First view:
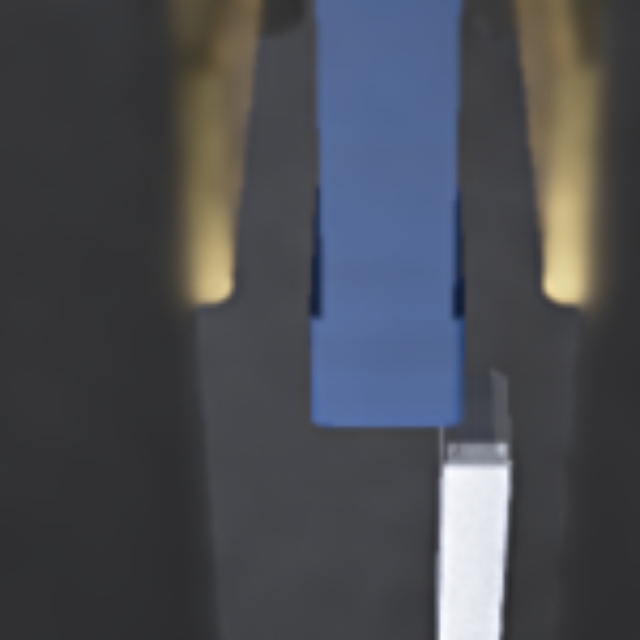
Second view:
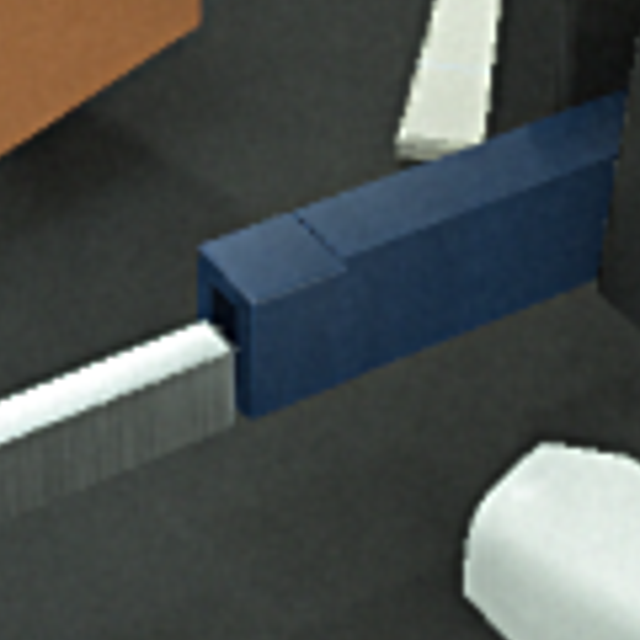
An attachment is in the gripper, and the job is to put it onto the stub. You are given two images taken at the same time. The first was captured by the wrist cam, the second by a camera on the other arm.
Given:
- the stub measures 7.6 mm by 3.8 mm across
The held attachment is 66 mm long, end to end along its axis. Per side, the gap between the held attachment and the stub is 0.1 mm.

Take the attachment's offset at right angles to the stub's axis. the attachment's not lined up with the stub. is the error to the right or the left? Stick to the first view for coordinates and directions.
to the left
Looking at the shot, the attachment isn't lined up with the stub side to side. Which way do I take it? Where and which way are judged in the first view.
Right
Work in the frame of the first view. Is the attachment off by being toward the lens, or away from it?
Away from the lens, 1.3 mm.
